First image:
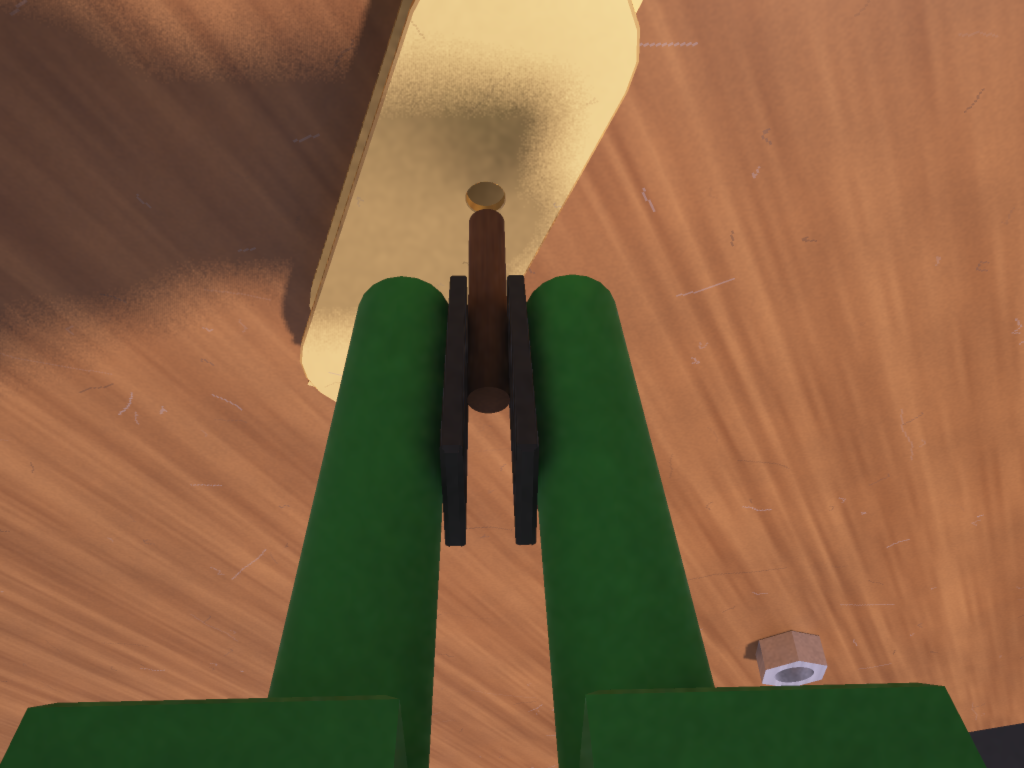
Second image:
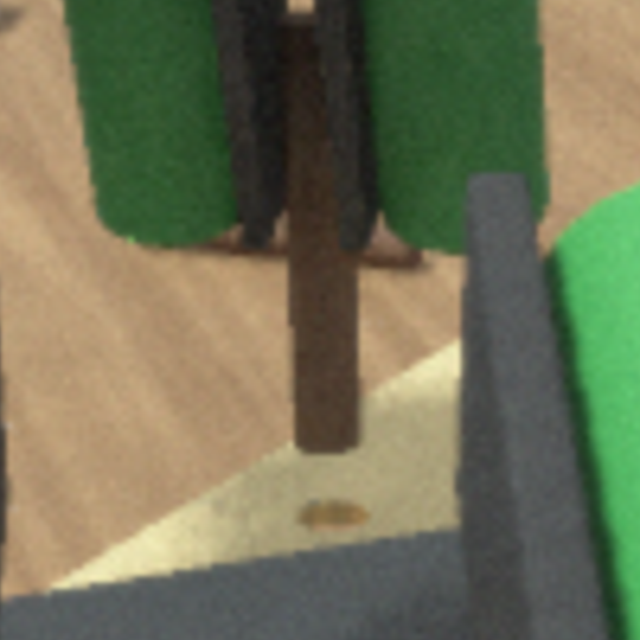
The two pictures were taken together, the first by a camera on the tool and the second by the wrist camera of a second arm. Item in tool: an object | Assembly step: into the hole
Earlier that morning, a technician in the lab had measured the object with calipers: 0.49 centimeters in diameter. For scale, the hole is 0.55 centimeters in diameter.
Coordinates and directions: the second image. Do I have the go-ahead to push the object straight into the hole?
Yes. It's lined up and straight, so slide it straight in.
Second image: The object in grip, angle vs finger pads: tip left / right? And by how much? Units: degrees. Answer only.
0°
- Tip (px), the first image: [486, 222]
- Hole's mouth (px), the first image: [485, 198]
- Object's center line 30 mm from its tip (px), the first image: [488, 390]
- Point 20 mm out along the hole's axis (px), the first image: [486, 294]
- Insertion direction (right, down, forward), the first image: [-0.03, -0.76, 0.65]
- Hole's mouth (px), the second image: [333, 515]
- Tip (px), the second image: [328, 443]
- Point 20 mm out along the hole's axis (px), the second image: [322, 257]
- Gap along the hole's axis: 6 mm
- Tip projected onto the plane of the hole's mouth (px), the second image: [331, 516]
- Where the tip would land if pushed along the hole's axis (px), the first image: [486, 197]
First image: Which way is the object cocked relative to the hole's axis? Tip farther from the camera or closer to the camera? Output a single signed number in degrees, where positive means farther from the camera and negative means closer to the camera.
-1
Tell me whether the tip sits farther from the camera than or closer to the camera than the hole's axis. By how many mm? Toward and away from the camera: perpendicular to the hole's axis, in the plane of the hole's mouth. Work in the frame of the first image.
0 mm
